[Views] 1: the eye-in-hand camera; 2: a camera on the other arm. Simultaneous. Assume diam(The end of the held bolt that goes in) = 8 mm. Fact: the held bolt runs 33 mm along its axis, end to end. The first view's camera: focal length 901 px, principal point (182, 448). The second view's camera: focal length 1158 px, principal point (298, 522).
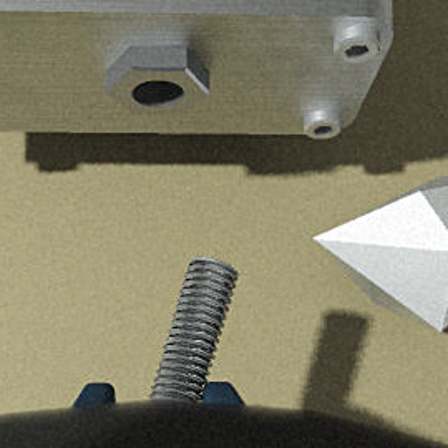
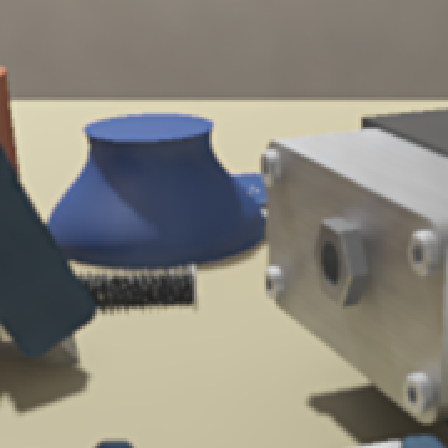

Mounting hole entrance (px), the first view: (158, 94)
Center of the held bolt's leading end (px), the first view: (214, 267)
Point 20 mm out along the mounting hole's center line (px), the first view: (159, 216)
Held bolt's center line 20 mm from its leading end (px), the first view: (177, 392)
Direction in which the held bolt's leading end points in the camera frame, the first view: [0.28, -0.95, 0.14]
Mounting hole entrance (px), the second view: (330, 263)
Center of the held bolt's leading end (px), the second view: (196, 288)
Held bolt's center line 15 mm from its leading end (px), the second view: (106, 293)
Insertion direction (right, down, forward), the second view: [0.92, -0.21, 0.34]
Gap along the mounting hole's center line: 28.8 mm
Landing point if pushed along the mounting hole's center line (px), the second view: (349, 264)
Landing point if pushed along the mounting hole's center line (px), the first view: (210, 87)

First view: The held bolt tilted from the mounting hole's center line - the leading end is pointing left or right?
Right

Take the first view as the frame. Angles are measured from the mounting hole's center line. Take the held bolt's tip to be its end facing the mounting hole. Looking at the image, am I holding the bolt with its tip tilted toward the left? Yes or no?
No

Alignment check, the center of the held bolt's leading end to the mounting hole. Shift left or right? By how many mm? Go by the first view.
Left, 8.2 mm

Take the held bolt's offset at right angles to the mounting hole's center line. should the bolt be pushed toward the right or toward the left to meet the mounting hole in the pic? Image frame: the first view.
toward the left

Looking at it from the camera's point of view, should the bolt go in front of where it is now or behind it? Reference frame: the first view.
behind
